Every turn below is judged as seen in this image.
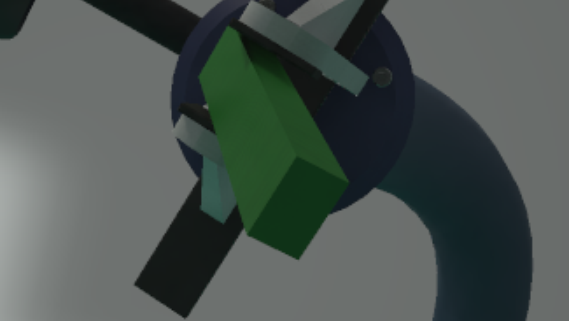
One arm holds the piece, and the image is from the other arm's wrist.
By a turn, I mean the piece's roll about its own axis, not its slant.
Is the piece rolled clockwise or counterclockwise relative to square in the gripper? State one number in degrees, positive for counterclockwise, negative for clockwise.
+3.2
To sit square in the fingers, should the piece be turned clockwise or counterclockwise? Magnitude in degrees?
3.2 degrees clockwise
